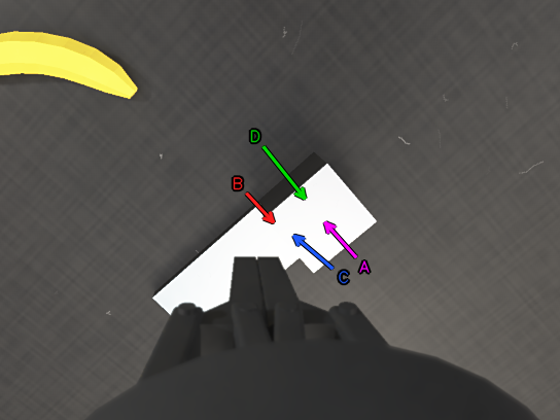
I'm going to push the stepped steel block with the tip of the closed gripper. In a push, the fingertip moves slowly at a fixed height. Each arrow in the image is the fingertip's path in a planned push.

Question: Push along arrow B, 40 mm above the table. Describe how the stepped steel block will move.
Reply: It slides along with almost no turn.
